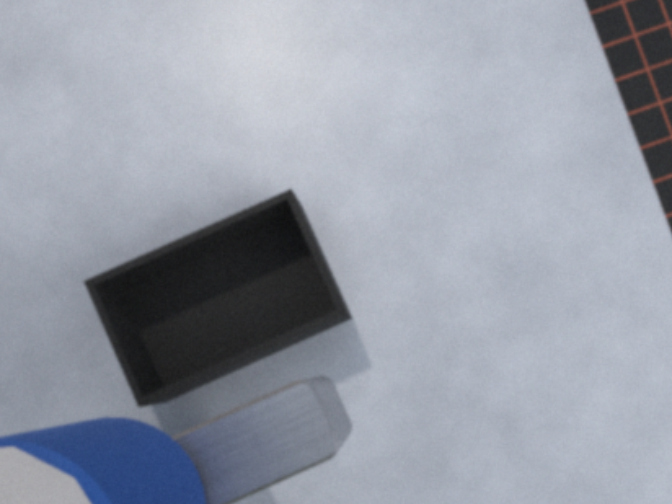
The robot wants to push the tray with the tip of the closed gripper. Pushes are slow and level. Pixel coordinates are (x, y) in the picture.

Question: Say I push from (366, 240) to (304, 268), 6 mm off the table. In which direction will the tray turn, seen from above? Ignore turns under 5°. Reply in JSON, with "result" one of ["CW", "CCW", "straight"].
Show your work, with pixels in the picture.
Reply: In the picture, it goes mostly left.
The center of mass is at (227, 301). Projected to the push's height, it's at (231, 302).
The push's line passes through the center of mass.
Pushing left, through the center of mass, slides it with almost no turn.
Answer: {"result": "straight"}
